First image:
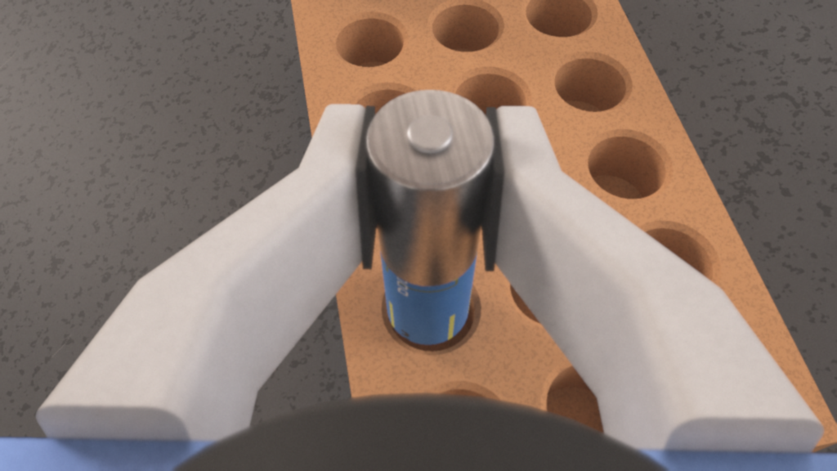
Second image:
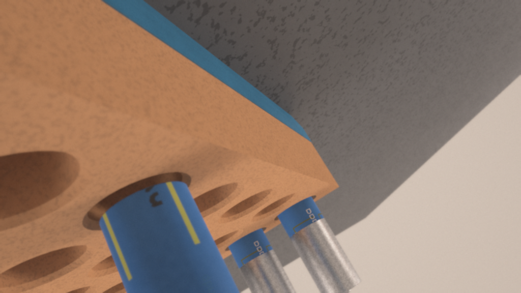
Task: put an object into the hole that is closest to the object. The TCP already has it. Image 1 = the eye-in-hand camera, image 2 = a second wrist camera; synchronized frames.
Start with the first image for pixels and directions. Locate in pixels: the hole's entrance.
[431, 307]

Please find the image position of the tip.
[427, 306]

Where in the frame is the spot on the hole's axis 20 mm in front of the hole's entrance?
[432, 273]

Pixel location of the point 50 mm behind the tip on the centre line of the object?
[429, 201]

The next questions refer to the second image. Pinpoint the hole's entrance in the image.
[140, 202]

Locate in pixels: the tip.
[144, 204]

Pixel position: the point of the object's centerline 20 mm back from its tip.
[180, 284]

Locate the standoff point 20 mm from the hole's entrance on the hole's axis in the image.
[175, 281]

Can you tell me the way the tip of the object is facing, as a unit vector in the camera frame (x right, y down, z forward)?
[-0.48, -0.82, 0.32]

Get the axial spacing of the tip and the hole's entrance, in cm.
0.1 cm

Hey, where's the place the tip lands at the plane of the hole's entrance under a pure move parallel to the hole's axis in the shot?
[142, 200]

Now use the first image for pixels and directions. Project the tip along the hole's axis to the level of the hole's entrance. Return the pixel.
[427, 308]

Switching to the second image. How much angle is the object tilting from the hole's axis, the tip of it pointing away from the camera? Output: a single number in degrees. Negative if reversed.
0

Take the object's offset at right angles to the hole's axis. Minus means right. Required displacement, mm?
1 mm
